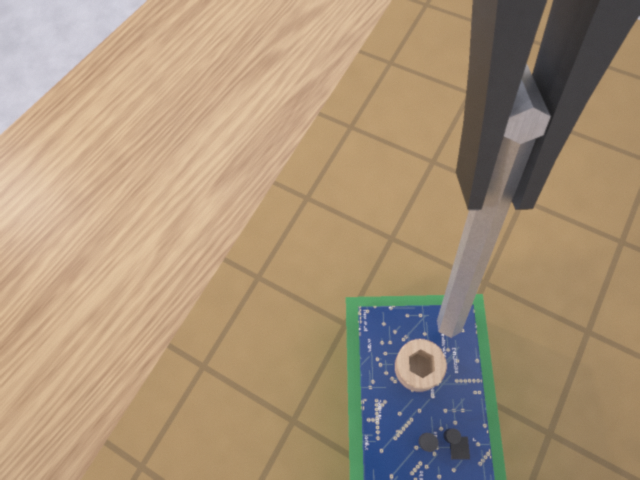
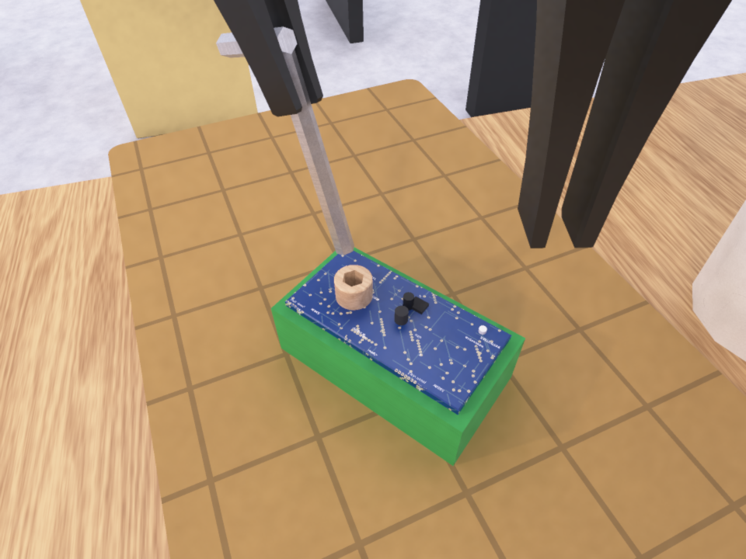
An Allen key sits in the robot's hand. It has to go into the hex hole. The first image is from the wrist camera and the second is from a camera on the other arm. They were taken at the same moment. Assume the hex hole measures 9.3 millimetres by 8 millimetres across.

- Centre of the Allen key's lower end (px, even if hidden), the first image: x=448, y=326
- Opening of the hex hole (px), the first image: x=421, y=363
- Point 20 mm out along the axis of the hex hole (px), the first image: x=430, y=354
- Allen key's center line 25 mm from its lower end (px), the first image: x=463, y=284
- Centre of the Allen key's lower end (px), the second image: x=345, y=250
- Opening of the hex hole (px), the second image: x=353, y=278
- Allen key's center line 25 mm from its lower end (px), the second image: x=329, y=199
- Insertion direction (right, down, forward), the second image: [0.01, 0.66, 0.75]
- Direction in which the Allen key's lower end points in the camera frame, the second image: [0.23, 0.78, 0.58]
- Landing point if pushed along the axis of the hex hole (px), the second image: x=346, y=253
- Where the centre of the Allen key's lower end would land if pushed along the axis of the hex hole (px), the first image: x=448, y=327
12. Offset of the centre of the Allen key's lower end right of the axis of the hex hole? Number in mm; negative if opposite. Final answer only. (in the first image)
+9.4
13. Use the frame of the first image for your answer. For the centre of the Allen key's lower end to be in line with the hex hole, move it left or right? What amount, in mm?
9.4 mm left
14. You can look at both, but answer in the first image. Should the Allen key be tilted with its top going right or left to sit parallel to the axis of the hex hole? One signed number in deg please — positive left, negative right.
+1.5
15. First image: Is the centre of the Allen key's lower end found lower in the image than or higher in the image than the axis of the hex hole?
Higher
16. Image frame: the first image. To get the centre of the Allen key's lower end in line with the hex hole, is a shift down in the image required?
Yes
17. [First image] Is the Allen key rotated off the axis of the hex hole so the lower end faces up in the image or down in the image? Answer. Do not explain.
Down
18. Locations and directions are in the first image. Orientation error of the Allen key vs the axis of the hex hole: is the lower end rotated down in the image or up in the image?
Down
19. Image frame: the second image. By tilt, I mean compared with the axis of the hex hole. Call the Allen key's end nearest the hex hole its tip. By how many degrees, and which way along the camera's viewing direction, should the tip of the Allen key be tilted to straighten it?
12.6° away from the camera
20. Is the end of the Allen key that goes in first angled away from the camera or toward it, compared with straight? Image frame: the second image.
toward
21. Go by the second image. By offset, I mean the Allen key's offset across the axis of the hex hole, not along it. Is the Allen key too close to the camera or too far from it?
Too far
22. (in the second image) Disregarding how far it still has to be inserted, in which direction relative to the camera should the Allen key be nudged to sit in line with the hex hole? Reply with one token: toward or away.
toward
